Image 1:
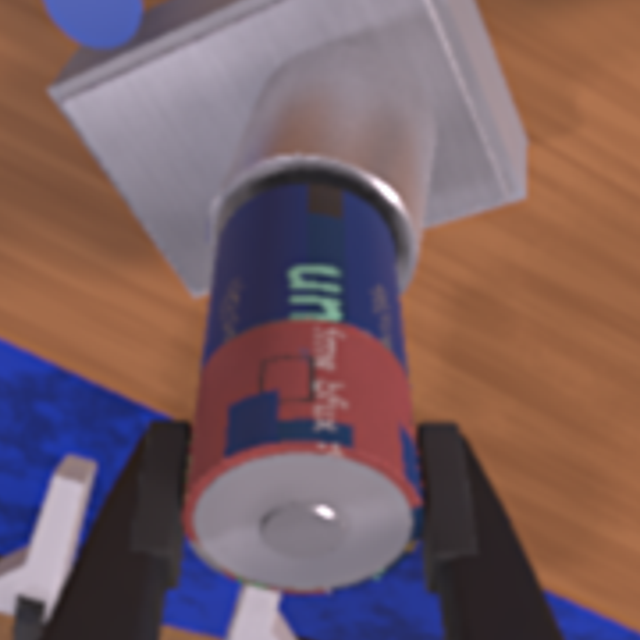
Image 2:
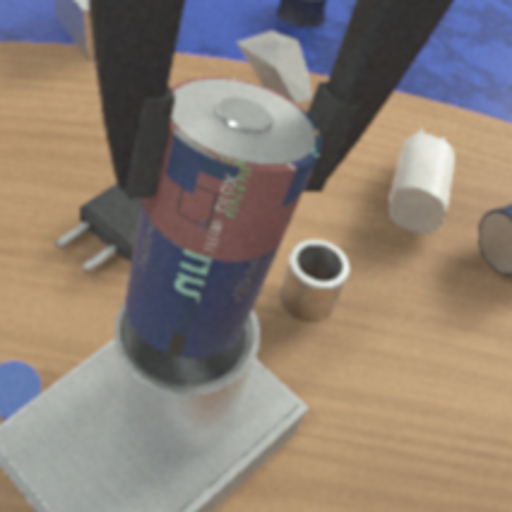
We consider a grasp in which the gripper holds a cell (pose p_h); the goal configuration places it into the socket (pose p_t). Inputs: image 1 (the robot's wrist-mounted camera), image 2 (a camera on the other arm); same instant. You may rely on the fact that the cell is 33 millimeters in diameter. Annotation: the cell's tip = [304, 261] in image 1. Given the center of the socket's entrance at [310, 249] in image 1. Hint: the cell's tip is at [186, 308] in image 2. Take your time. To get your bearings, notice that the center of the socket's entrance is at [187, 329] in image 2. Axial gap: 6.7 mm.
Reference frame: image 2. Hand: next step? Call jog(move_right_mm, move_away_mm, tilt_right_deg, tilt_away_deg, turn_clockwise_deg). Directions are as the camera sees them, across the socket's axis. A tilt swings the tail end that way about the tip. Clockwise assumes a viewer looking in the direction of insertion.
jog(0.7, -2.3, -8, -6, 0)
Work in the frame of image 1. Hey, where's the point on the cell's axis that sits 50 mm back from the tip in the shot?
[303, 466]
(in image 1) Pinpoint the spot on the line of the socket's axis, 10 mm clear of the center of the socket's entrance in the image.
[301, 283]
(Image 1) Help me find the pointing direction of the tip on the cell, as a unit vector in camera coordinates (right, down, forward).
[0.02, -0.69, 0.72]
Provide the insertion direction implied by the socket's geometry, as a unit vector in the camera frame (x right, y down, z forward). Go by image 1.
[0.19, -0.71, 0.68]
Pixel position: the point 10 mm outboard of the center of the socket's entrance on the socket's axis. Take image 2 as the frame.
[188, 308]
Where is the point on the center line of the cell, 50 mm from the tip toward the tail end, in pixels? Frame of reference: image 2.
[230, 160]
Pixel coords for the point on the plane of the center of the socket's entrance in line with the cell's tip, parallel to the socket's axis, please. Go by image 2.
[185, 321]
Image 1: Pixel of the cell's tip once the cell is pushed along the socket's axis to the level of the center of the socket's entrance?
[311, 239]
